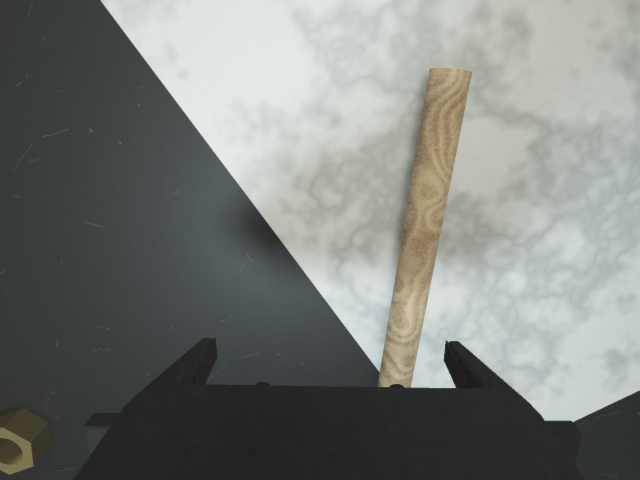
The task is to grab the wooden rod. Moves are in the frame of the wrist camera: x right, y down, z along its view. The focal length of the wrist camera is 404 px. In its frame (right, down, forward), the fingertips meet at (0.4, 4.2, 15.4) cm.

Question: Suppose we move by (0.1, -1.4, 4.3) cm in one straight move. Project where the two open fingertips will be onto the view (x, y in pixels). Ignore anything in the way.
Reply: (241, 295) and (419, 297)

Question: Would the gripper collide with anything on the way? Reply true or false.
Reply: false
